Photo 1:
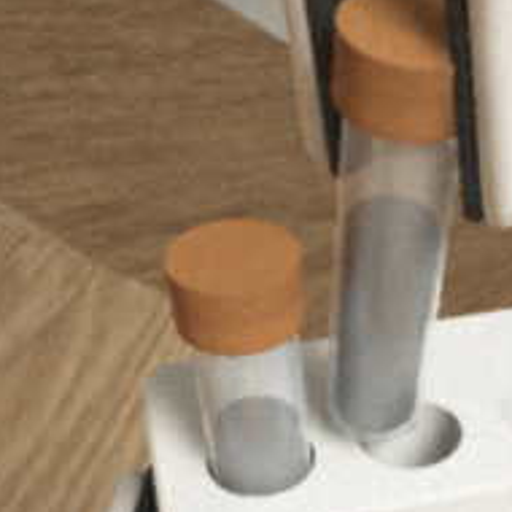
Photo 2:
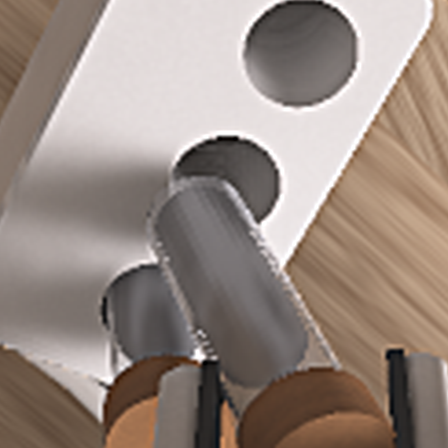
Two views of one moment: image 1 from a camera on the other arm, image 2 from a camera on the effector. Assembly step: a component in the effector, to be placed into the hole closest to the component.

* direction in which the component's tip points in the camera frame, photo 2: [-0.32, -0.55, 0.77]
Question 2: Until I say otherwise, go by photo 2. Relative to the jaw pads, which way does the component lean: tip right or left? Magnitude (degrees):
16.9 deg left
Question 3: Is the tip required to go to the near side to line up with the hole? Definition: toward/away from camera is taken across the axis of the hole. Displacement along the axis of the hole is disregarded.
yes
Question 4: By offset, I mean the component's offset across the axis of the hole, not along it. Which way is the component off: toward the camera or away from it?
Away from the camera, 1.9 mm.
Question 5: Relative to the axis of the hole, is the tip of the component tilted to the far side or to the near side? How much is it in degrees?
1.5 deg to the near side
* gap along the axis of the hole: 2.9 mm
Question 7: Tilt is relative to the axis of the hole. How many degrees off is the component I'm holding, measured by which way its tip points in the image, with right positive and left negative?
-9.8°
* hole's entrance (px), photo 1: x=410, y=433
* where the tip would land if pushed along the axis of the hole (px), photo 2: x=191, y=206
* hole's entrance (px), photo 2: x=225, y=186
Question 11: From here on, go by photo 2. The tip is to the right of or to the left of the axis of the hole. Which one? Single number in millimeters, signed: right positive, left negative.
-4.5
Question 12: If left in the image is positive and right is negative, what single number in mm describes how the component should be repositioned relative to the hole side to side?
-4.5 mm
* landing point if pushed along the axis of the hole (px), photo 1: x=374, y=426
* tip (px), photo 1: x=373, y=410
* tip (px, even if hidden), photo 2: x=193, y=217
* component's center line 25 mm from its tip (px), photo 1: x=389, y=260
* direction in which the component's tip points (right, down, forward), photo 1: [-0.13, 0.63, 0.77]
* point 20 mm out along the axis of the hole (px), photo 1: x=406, y=305
